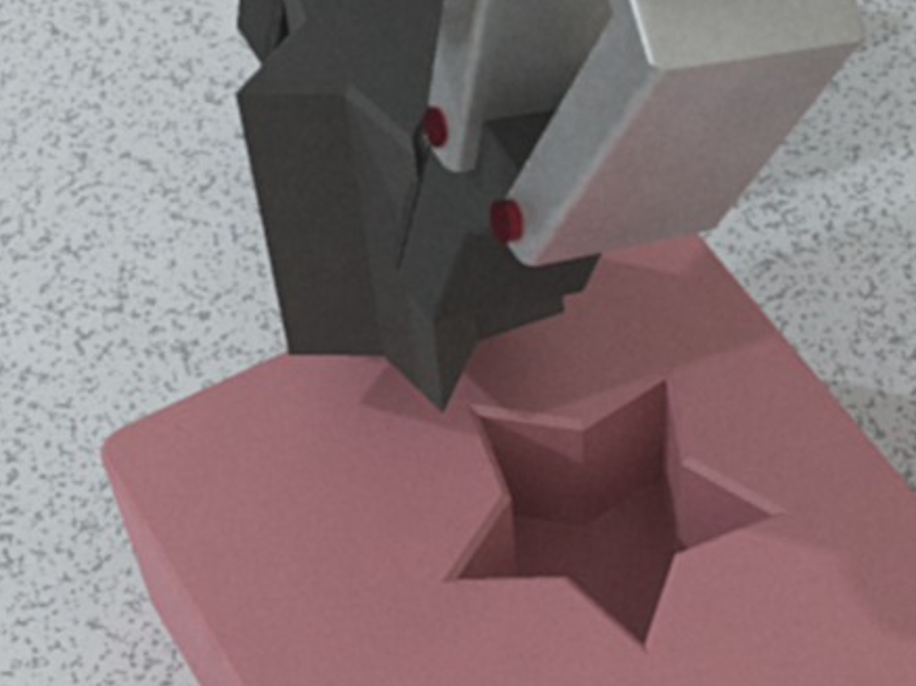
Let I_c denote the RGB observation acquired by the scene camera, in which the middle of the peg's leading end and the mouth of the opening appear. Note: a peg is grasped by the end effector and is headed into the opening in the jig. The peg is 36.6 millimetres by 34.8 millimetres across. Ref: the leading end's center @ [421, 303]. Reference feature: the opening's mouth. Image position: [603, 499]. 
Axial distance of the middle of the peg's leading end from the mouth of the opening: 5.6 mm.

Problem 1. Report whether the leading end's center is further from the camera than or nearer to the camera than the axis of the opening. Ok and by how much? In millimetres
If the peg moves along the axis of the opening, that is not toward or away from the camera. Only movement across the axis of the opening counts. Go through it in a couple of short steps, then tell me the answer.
Leading end at [421, 303], opening at [603, 499]
Gap along the axis ≈ 5.6 mm
Pushed straight in, it lands at [424, 330]
Its miss has a component of 180.2 px further from the camera
Scale that way ≈ 6.11 px/mm
Offset = 180.2 / 6.11 = 29.5 mm
Final answer: Further, 29.5 mm
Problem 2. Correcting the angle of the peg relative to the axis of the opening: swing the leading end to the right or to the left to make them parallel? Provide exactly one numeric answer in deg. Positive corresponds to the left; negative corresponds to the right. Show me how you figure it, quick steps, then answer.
Leading end at [421, 303]
30 mm back along its center line: [402, 146]
If it were straight, that would be at [402, 146]
The difference has a component of 0.0 px to the left
At about 8.26 px/mm, that's 0.0 / 8.26 = 0.0 mm
Its back end leans asin(0.0 / 30) = 0° that way
Final answer: 0
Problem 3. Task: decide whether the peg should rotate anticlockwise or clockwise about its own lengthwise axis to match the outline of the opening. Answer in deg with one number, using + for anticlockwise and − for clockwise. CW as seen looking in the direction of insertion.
2
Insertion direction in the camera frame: [-0.01, 0.54, 0.84]
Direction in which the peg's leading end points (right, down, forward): [-0.01, 0.54, 0.84]
